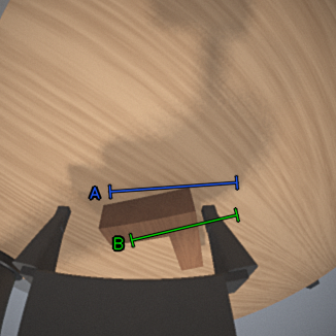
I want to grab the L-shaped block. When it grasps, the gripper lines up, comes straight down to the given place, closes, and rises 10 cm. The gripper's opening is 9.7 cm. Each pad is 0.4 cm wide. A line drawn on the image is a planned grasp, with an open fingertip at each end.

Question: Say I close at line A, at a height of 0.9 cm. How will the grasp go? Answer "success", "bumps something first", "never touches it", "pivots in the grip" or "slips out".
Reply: never touches it
